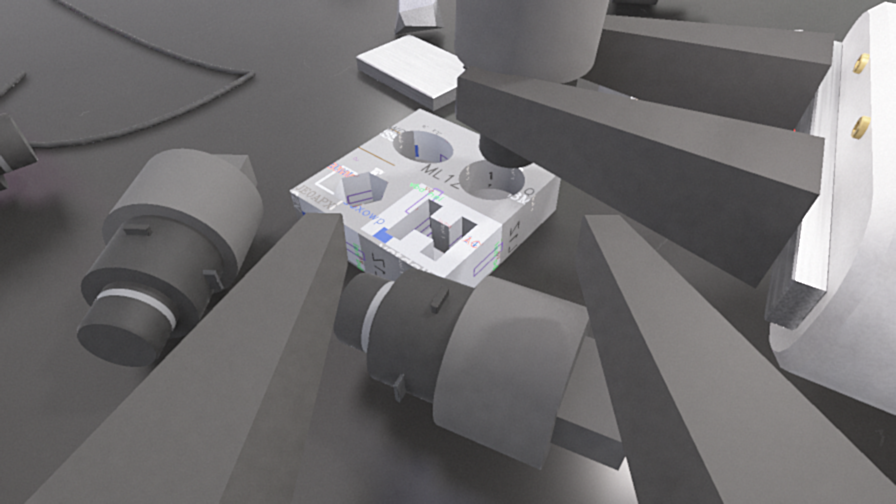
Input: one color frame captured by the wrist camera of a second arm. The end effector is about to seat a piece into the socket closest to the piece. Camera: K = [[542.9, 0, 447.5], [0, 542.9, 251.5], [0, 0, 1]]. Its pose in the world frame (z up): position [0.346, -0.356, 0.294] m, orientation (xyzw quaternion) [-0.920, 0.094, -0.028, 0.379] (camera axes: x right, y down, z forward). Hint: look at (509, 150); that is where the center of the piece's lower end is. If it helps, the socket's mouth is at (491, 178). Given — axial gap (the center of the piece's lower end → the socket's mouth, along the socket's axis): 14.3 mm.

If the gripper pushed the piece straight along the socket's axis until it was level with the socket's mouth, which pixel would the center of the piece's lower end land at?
(506, 183)
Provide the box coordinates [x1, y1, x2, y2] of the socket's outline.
[458, 159, 525, 200]
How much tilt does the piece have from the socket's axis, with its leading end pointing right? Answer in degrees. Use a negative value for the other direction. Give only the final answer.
-3
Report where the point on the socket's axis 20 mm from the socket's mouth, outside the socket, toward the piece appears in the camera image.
(494, 131)
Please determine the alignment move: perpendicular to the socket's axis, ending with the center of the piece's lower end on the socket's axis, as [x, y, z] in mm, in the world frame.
[-4.6, 3.9, 0.0]
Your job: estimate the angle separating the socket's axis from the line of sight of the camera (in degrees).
52
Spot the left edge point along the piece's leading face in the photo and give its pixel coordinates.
(479, 147)
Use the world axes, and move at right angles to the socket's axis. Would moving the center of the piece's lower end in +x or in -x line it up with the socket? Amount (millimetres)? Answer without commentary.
4.6 mm -x
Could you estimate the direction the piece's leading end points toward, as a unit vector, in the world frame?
[-0.06, 0.02, -1.00]
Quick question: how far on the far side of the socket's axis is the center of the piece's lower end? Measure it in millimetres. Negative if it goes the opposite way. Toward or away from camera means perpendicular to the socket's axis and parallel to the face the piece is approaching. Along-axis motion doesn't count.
-2.4
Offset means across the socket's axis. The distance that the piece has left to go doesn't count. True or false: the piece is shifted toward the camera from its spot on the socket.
True
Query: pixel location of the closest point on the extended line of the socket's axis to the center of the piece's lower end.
(493, 145)
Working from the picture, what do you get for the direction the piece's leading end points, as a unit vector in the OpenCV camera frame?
[-0.04, 0.70, 0.72]
